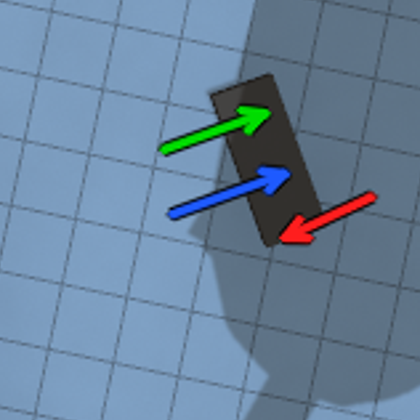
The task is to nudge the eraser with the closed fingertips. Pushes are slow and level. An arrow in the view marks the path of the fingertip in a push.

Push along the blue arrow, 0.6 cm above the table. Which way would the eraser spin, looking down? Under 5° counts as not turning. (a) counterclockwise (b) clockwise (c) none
a
